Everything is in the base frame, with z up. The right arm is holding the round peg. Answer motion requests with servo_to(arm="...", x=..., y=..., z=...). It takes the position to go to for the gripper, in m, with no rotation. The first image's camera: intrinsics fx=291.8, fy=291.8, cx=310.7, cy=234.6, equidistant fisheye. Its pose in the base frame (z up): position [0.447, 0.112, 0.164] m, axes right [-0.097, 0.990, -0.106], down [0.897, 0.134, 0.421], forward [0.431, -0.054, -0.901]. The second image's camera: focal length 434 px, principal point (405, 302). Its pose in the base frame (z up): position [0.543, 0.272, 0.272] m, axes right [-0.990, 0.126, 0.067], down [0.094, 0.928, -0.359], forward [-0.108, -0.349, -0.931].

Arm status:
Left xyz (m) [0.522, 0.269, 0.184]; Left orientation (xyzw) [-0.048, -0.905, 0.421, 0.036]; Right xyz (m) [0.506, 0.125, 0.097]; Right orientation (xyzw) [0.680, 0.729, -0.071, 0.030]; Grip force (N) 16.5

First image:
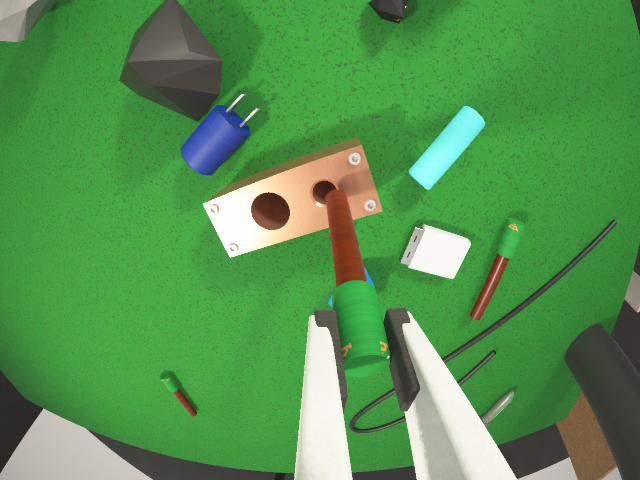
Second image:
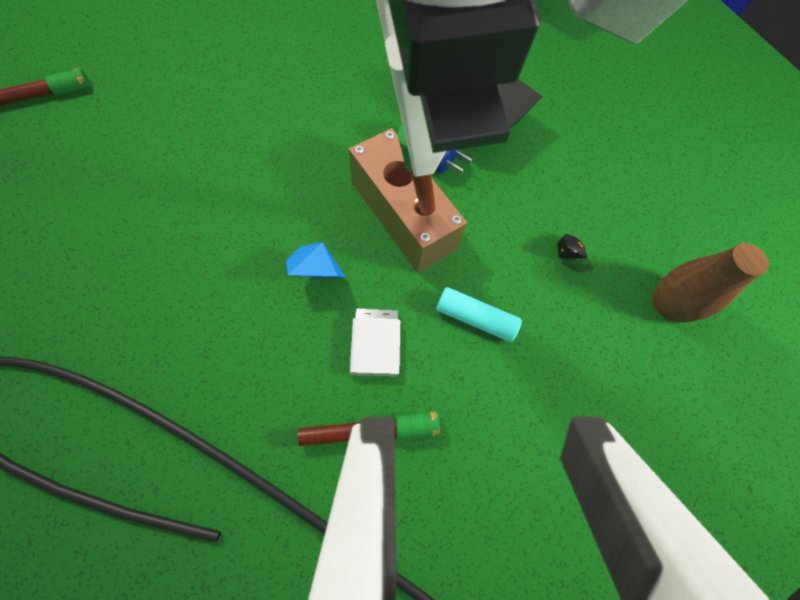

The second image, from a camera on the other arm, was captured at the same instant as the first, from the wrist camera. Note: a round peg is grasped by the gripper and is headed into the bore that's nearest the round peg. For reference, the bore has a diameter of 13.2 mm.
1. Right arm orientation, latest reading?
[0.680, 0.729, -0.071, 0.030]

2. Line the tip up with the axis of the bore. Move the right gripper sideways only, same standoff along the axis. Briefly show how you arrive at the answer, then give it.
Now at [0.506, 0.125, 0.097]
Move by [0.001, -0.006, 0.000]
x: 0.506 + 0.001 = 0.507
y: 0.125 - 0.006 = 0.119
z: 0.097 + 0.000 = 0.097
So: servo_to(arm="right", x=0.507, y=0.119, z=0.097)
